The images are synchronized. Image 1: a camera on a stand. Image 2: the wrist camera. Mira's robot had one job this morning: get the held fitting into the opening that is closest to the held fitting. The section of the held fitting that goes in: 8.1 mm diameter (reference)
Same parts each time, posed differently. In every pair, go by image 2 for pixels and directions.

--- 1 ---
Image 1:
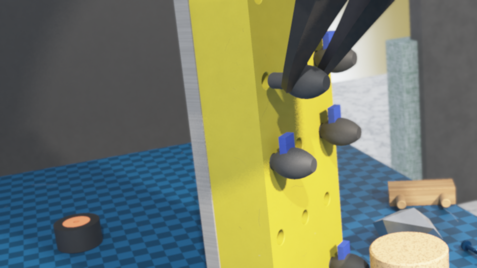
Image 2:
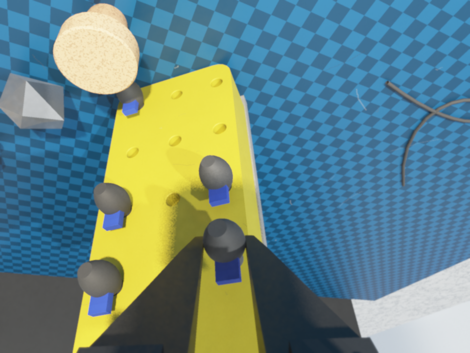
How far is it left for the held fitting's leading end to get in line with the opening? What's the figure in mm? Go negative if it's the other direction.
+4.7
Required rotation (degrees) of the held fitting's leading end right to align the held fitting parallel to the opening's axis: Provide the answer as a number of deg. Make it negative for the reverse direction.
+5
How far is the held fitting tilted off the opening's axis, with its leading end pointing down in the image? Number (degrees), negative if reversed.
0
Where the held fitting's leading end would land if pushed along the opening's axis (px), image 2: [238, 265]

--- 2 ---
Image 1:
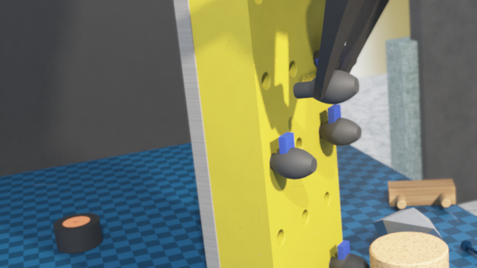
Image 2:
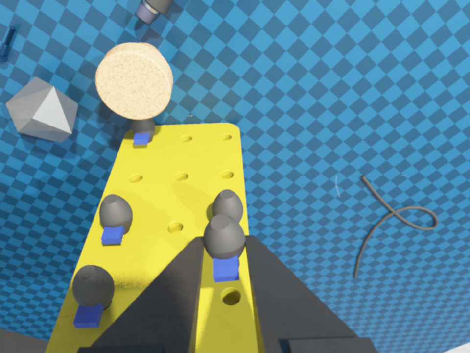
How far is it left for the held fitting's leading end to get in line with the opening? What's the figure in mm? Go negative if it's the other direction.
+0.8
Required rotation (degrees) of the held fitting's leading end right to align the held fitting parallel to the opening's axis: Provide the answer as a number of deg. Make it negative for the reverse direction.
-6
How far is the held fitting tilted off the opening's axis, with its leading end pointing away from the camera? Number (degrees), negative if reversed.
+5
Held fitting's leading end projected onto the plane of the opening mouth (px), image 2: [232, 287]
